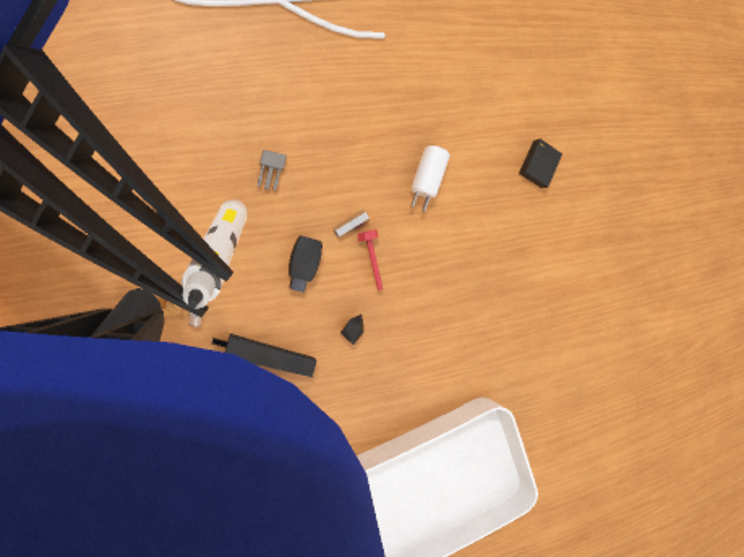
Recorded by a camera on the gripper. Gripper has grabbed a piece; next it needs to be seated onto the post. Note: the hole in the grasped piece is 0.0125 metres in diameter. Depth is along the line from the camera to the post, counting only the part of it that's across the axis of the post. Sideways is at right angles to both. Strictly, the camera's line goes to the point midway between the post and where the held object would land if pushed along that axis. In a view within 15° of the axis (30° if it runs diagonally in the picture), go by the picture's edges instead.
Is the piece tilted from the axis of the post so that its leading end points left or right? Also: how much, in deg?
right, 3 deg
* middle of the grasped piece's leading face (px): (142, 307)
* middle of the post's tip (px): (192, 304)
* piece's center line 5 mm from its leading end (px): (137, 314)
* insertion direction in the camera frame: [-0.11, -0.27, 0.96]
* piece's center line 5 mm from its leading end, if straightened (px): (138, 313)
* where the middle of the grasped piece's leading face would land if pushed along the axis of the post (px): (144, 303)
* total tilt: 4 deg
